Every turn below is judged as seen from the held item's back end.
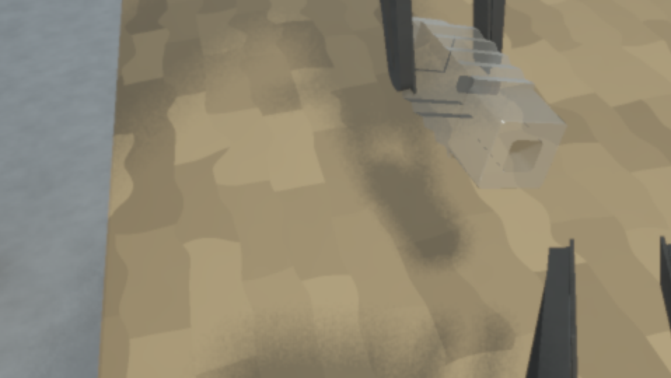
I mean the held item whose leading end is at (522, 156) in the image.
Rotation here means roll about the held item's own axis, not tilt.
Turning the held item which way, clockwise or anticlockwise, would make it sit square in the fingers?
clockwise
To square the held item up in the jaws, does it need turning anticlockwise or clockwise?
clockwise
